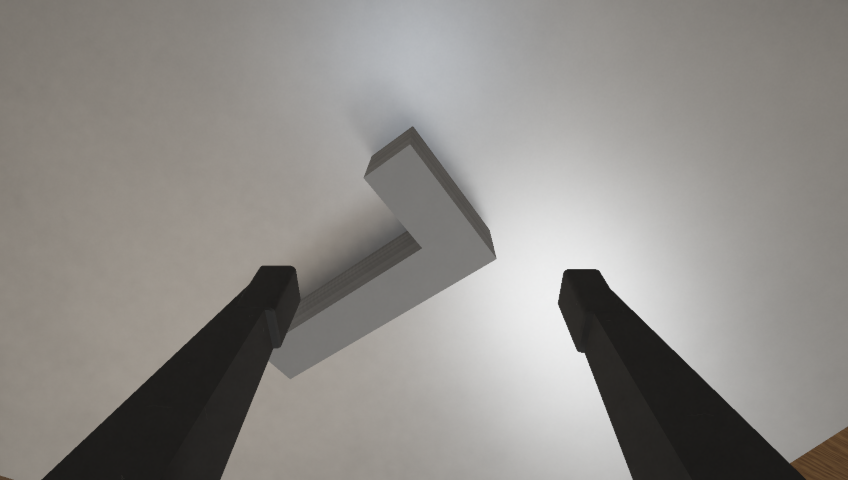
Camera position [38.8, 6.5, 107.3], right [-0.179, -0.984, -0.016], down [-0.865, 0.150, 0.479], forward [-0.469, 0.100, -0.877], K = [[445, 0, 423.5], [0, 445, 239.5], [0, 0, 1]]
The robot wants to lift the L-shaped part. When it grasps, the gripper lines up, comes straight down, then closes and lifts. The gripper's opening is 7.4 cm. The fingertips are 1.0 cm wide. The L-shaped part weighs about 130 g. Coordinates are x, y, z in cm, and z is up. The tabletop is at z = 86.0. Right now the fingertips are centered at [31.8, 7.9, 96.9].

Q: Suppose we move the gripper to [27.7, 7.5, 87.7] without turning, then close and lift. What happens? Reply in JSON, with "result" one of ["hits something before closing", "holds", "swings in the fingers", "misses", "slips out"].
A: {"result": "holds"}

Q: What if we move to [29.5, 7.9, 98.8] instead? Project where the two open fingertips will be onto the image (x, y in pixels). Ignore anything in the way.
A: [306, 393] and [580, 397]

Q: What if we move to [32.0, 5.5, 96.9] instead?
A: [378, 266] and [647, 269]

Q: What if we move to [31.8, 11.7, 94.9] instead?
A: [203, 266] and [426, 269]

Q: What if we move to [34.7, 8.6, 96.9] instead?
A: [235, 195] and [525, 198]
